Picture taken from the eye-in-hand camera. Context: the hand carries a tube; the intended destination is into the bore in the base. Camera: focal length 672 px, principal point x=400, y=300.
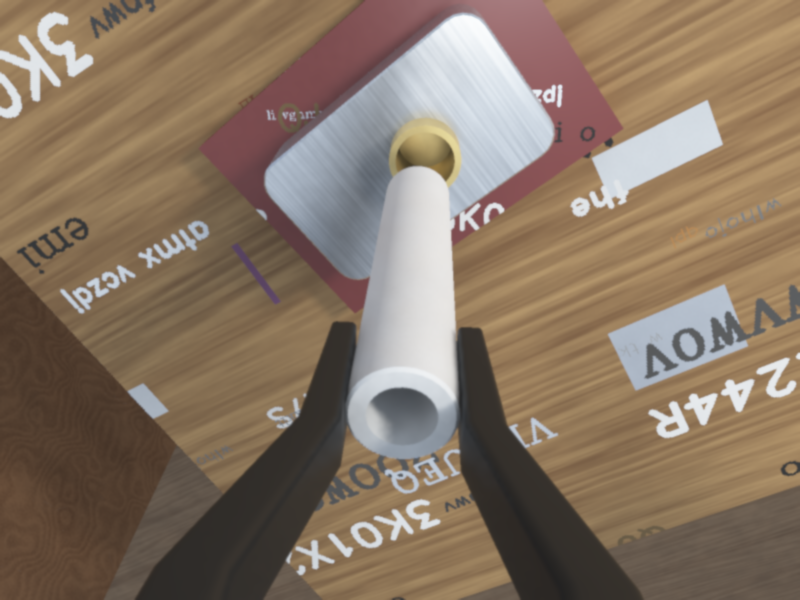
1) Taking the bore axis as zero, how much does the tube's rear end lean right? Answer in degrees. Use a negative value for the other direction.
-1
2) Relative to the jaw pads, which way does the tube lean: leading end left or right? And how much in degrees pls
1° right
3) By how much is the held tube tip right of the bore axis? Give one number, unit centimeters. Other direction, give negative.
-0.23
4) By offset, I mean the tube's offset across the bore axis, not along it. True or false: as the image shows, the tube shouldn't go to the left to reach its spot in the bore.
True
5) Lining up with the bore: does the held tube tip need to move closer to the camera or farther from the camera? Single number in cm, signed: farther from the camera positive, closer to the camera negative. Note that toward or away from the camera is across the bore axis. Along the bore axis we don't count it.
-0.29
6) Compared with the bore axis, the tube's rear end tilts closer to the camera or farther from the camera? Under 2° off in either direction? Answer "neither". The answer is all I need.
neither
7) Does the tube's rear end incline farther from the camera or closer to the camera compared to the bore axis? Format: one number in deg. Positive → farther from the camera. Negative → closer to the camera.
-1
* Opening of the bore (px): x=425, y=161
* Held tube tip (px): x=417, y=196
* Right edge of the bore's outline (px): x=454, y=162
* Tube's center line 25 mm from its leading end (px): x=415, y=226
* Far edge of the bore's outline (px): x=424, y=189
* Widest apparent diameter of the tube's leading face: 63 px
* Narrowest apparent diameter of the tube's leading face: 59 px
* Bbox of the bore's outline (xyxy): [395, 132, 454, 189]
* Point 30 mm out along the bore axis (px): x=425, y=192
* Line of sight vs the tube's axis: 20°
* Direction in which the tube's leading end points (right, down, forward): [0.05, -0.48, 0.88]
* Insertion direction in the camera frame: [0.03, -0.49, 0.87]
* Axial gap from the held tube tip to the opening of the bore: 2.63 cm
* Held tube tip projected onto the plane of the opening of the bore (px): x=418, y=169
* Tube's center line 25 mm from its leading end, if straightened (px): x=416, y=228
